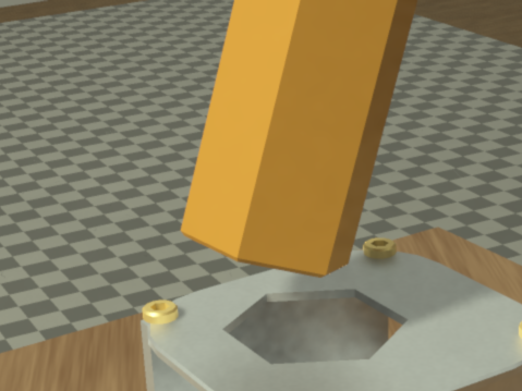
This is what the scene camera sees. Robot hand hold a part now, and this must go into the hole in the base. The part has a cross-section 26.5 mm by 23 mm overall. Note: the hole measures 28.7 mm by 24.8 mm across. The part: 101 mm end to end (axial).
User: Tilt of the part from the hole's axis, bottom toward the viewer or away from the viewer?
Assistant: Toward

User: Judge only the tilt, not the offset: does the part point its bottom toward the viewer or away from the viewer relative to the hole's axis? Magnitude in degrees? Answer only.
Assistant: Toward, 11.5°

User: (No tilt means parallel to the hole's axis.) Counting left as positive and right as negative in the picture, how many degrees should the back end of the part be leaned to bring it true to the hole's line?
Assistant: 16.4°

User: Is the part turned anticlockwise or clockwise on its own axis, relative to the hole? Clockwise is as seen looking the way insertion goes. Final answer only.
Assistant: Anticlockwise
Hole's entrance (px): (315, 324)
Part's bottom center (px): (264, 251)
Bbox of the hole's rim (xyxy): [227, 289, 403, 363]
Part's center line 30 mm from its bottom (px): (313, 55)
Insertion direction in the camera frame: [0.06, 0.92, 0.39]
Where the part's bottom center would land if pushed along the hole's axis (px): (268, 327)
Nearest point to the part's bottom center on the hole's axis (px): (312, 248)
